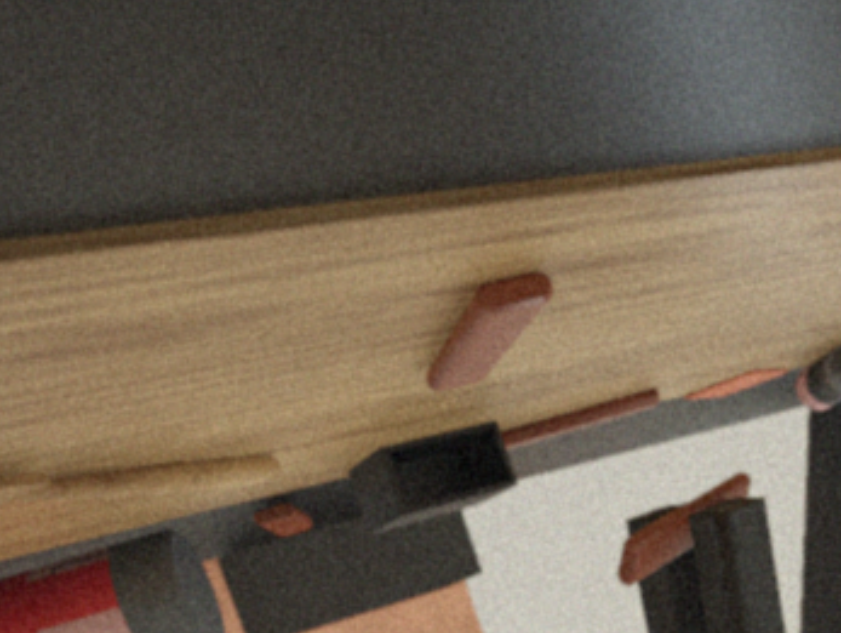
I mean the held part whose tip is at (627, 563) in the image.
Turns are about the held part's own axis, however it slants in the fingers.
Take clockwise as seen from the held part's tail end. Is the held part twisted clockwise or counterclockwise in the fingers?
Counterclockwise

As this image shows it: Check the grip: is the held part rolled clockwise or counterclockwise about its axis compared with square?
Clockwise
